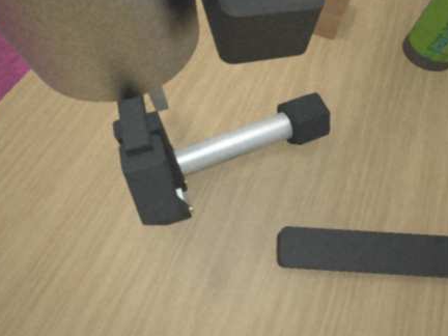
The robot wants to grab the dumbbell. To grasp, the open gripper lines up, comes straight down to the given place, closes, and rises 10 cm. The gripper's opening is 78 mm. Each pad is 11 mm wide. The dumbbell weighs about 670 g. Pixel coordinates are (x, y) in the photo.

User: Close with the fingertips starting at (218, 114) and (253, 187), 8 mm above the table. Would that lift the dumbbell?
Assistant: Yes.
